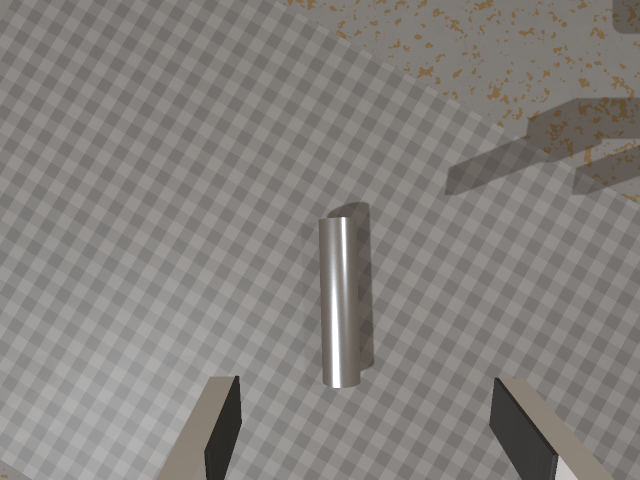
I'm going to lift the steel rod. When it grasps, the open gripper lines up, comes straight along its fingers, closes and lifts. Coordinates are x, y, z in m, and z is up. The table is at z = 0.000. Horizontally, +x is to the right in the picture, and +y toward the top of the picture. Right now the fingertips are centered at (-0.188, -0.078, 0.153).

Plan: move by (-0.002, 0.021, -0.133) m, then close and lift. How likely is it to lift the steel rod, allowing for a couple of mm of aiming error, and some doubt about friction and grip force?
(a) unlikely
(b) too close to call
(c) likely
b
